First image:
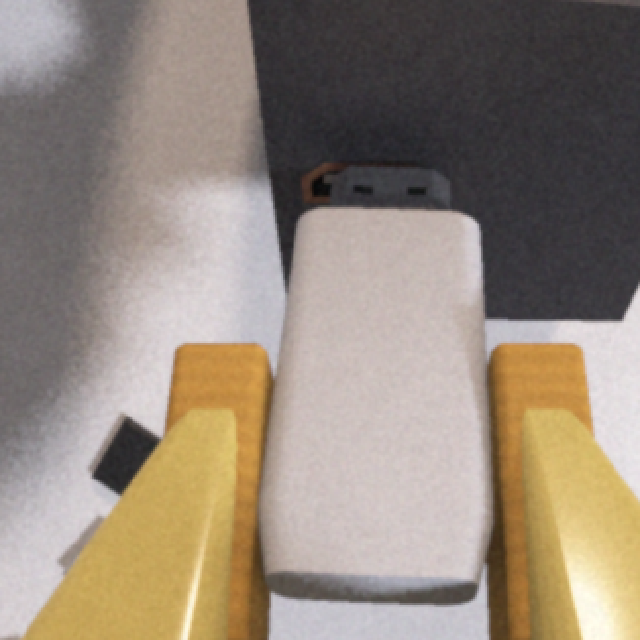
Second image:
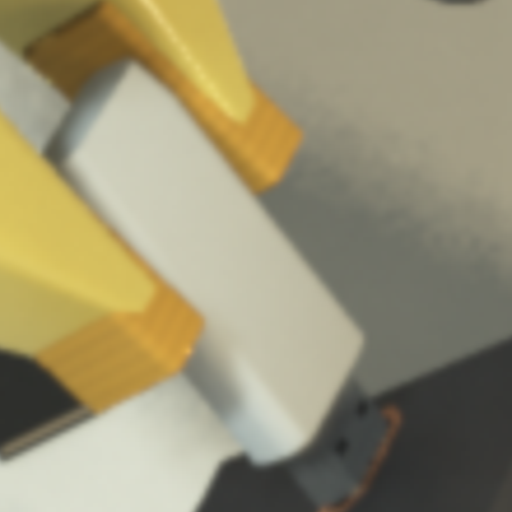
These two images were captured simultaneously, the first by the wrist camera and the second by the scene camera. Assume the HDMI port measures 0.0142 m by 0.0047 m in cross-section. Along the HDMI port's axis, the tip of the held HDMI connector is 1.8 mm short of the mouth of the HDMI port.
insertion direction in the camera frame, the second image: [0.68, 0.64, 0.36]
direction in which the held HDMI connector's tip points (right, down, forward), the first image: [0.04, -0.81, 0.59]
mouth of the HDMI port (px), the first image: [368, 183]
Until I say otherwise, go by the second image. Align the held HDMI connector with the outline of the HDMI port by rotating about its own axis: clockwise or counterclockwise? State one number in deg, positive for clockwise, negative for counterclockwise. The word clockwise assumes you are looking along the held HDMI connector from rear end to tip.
1
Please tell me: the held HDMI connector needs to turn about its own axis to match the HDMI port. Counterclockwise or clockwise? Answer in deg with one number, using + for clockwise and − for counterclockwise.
1
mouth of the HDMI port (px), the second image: [362, 461]
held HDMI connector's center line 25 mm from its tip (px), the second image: [224, 292]
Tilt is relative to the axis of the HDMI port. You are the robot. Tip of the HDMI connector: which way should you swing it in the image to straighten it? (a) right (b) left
a
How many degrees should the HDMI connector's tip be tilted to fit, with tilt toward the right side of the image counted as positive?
5°
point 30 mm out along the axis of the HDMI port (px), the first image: [366, 398]
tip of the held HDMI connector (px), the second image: [359, 461]
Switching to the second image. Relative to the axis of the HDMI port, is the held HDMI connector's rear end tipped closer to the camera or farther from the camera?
closer
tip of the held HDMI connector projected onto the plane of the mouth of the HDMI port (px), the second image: [370, 472]
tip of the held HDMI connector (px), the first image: [390, 180]
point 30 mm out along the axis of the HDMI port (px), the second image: [180, 274]
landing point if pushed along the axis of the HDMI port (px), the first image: [390, 169]
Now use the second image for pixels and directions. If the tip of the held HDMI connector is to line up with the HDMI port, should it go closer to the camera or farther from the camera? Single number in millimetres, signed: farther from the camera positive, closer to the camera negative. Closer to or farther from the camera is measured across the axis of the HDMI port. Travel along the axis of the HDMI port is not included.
3.7
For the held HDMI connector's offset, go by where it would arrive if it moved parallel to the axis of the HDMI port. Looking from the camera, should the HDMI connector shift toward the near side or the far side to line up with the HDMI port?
Far side
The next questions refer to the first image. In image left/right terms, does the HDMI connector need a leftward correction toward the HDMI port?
Yes
